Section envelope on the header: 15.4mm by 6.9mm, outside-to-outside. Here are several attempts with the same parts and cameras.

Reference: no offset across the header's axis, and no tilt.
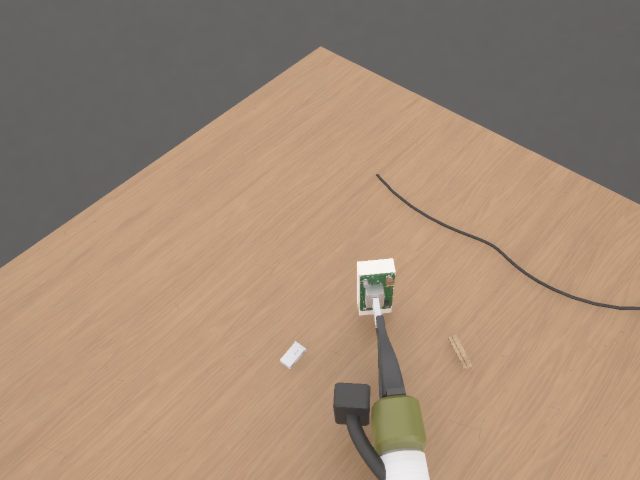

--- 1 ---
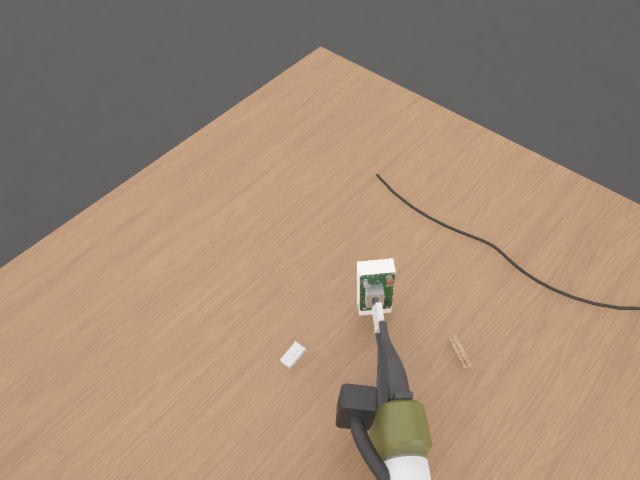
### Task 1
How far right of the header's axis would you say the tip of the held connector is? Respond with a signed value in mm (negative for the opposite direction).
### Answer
0.7
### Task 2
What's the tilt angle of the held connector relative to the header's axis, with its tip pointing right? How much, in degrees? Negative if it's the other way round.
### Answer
1
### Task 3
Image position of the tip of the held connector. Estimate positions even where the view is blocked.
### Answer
(376, 305)
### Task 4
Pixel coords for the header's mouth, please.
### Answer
(375, 300)
